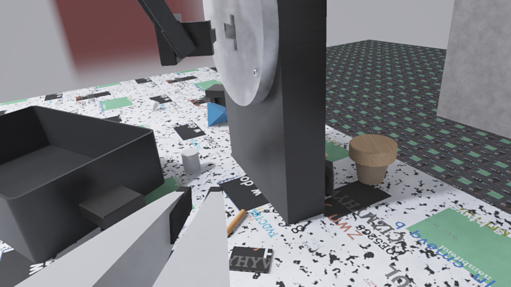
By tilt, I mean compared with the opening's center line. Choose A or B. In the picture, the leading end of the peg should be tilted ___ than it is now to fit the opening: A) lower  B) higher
B

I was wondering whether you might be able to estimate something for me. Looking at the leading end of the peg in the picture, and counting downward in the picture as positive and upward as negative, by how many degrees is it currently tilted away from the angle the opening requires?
+3.8°

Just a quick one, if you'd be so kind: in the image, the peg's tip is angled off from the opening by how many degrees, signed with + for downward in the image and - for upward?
+3.8°

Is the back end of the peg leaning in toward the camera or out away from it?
away

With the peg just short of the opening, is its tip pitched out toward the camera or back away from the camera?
Out toward the camera

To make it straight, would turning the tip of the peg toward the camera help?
No

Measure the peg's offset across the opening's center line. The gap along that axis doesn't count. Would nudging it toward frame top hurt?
No

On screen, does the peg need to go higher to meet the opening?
Yes

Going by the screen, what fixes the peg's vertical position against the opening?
Bring it higher
